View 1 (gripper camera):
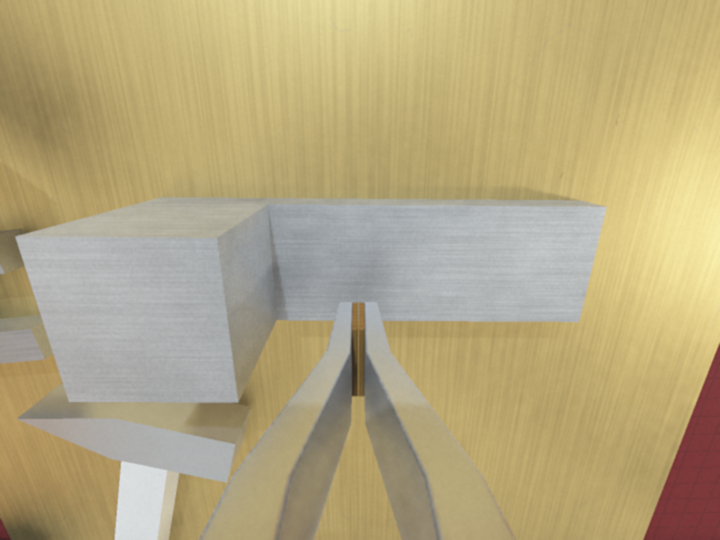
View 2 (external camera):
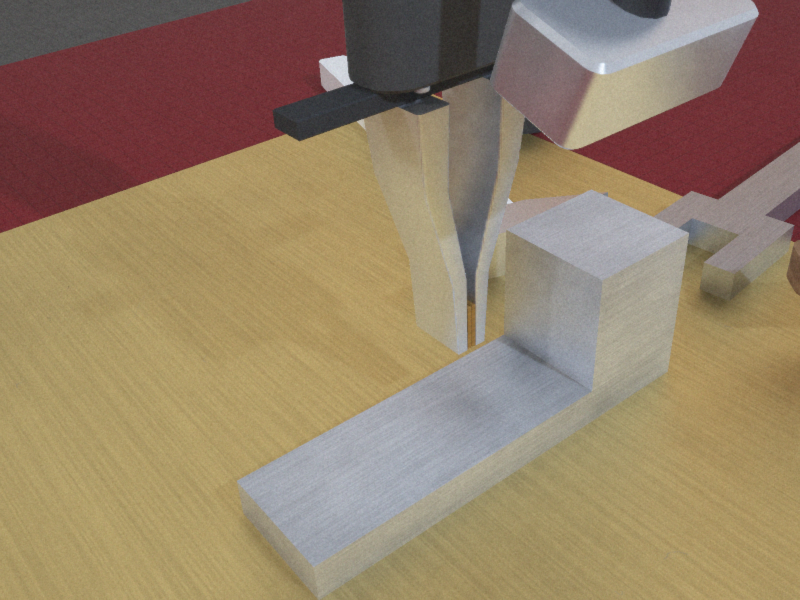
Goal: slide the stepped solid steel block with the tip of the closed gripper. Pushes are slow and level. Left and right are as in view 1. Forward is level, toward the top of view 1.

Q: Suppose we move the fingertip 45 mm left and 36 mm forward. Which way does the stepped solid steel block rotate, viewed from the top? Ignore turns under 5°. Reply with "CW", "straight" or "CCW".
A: straight

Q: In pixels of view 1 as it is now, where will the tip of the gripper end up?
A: (209, 227)

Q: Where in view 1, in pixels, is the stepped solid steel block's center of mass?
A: (295, 271)

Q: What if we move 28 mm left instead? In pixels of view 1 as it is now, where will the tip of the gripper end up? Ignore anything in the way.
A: (276, 333)

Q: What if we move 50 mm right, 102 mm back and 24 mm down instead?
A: (459, 491)

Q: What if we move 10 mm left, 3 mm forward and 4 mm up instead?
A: (328, 332)

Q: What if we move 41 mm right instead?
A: (479, 333)

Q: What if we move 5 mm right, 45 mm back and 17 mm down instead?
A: (370, 406)
